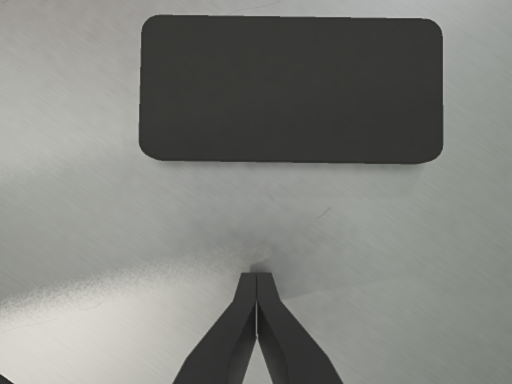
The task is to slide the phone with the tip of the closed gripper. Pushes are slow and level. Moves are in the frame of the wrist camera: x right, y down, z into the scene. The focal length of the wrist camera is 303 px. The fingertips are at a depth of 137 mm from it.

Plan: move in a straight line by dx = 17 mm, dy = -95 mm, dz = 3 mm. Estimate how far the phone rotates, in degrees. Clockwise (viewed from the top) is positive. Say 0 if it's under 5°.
0
